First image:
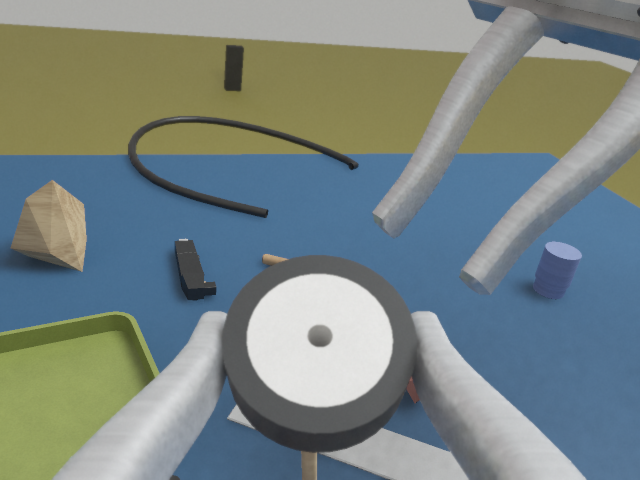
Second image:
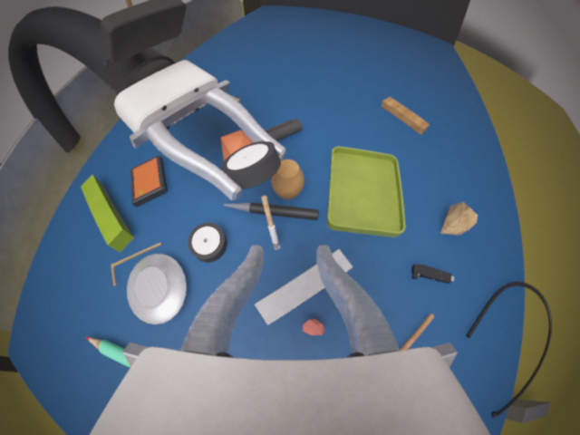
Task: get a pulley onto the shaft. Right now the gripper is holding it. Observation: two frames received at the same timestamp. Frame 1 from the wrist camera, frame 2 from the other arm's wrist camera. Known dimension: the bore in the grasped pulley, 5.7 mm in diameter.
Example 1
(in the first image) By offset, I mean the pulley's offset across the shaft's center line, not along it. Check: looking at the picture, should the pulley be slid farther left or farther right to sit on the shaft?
Farther left
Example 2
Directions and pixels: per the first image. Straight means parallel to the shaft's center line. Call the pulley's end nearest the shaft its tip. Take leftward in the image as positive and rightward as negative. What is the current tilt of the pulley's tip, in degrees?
2°
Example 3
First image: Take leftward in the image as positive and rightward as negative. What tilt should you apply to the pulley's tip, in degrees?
-2°
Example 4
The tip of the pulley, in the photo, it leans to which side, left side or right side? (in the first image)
left
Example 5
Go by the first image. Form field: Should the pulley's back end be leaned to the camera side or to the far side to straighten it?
The back end should be leaned 14° to the far side.
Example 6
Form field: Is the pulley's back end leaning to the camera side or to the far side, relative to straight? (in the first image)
The back end leans 14° to the camera side.
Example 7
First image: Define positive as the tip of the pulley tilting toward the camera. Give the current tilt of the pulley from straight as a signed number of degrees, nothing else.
-14
